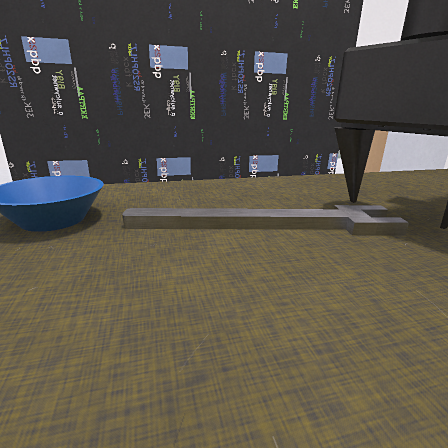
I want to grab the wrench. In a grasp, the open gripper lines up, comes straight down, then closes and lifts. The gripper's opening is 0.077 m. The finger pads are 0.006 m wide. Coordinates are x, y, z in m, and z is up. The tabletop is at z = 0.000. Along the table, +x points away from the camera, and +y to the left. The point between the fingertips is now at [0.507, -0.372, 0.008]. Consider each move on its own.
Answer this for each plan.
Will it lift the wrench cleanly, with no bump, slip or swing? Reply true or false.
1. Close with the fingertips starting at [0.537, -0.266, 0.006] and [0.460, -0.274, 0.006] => true
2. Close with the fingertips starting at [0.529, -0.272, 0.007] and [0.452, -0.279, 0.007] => true
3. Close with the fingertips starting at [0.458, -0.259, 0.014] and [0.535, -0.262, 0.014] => false
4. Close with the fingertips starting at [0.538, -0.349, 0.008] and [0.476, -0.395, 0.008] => false
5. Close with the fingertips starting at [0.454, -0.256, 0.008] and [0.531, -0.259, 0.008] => true
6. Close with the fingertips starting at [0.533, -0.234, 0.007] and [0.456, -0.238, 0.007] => true
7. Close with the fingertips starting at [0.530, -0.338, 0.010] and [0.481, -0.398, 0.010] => false
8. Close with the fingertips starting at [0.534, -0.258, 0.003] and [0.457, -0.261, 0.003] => true
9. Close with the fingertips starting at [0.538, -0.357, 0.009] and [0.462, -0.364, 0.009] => false
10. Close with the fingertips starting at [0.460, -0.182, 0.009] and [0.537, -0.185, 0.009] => false
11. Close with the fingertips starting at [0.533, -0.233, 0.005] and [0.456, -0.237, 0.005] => true
